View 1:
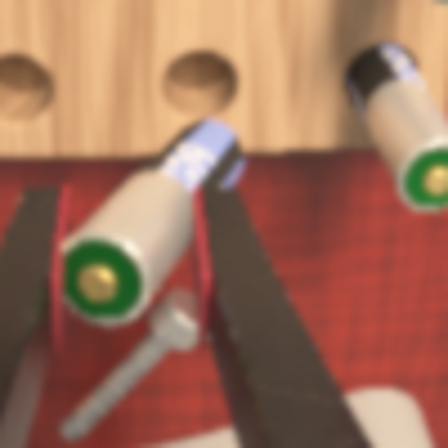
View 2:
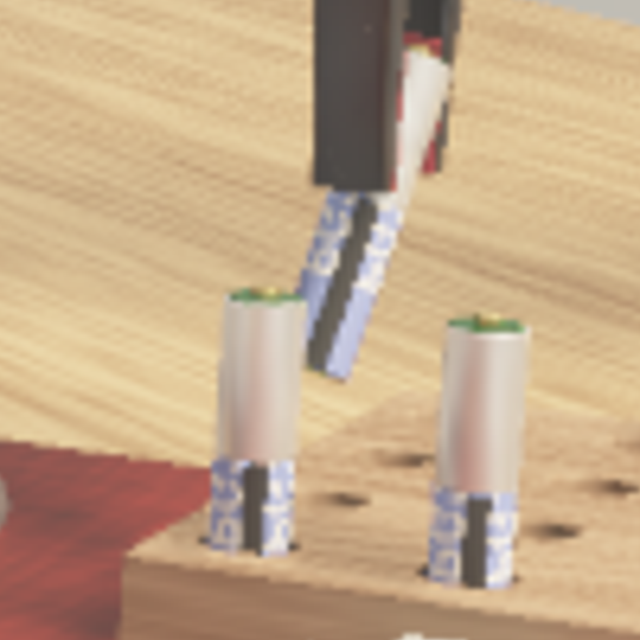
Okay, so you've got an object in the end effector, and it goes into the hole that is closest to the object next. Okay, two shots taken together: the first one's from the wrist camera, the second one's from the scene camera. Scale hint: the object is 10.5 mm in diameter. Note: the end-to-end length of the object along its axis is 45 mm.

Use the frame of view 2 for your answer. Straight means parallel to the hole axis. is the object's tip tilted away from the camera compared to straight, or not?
no

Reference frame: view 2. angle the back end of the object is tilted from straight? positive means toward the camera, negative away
-15°

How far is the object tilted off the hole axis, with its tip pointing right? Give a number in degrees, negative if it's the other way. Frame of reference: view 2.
-15
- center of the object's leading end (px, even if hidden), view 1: (208, 154)
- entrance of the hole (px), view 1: (200, 87)
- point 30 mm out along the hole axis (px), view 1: (215, 181)
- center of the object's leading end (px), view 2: (309, 371)
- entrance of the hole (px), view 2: (322, 497)
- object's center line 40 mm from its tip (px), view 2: (406, 84)
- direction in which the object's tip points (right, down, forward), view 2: [-0.32, 0.95, 0.00]
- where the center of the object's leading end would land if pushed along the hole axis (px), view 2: (301, 494)
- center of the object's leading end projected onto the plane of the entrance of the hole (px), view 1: (200, 104)

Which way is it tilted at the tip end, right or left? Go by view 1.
right

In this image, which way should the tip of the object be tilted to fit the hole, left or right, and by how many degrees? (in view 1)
Left, 17 degrees

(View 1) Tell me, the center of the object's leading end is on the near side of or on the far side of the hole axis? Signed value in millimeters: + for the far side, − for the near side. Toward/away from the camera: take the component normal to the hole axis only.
2.9

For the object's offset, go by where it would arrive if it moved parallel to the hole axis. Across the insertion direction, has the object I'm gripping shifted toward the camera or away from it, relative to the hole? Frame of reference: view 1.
It has shifted away from the camera.
